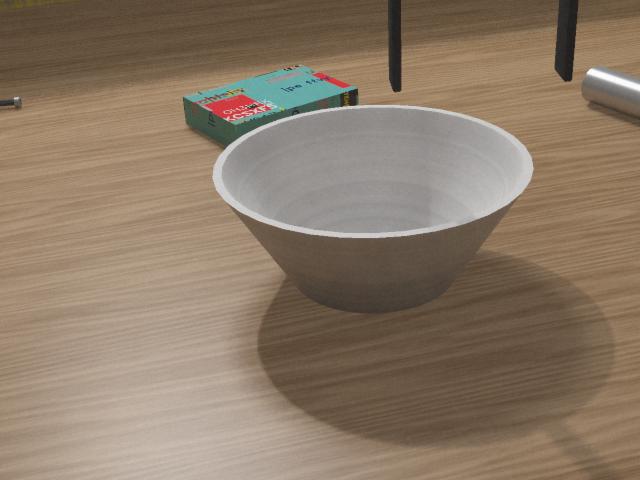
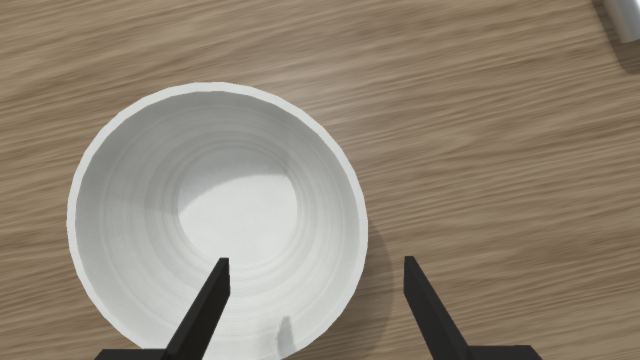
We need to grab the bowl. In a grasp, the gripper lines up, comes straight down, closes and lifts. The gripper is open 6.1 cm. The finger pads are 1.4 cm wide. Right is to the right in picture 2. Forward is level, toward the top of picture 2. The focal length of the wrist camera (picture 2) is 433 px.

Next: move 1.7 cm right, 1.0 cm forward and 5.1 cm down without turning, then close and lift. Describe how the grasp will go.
It swings in the fingers, since they grip too far from its center of mass.

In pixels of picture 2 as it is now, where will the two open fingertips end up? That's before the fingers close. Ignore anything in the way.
(287, 209) and (418, 208)
